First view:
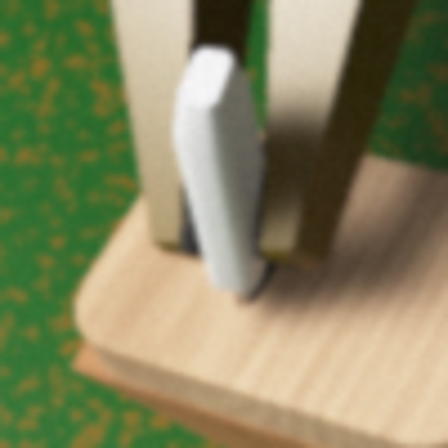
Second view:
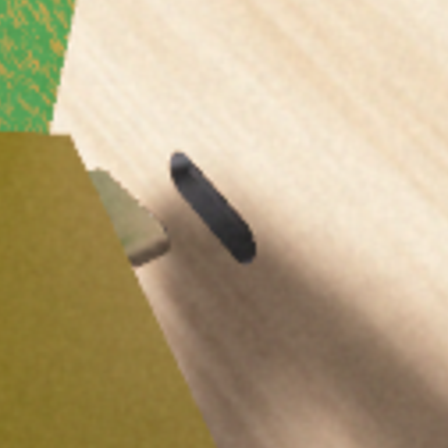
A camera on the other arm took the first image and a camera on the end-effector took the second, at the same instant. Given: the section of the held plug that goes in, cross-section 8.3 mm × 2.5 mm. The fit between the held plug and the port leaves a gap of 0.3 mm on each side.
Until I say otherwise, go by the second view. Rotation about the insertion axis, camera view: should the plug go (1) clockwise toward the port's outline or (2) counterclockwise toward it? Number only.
1
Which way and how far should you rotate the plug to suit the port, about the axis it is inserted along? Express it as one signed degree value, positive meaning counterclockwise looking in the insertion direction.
-11.8°
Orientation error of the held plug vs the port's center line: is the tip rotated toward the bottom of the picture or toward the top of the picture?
Up
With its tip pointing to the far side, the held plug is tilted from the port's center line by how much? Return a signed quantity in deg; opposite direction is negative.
-8.5
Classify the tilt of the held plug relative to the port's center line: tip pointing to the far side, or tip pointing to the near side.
Near side
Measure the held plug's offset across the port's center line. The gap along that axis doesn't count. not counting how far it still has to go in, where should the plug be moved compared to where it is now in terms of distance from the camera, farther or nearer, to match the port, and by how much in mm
nearer, 3 mm
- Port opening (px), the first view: [257, 281]
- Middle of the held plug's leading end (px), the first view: [249, 283]
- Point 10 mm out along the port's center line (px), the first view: [237, 238]
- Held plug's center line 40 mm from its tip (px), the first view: [211, 102]
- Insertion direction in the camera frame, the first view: [0.37, 0.52, 0.77]
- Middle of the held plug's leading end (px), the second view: [134, 207]
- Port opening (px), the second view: [211, 206]
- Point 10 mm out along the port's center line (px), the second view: [73, 254]
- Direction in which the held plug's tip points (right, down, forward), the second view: [0.87, -0.35, 0.36]
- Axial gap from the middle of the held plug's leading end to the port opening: 4 mm
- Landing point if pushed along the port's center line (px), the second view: [181, 191]
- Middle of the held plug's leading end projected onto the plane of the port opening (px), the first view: [256, 298]
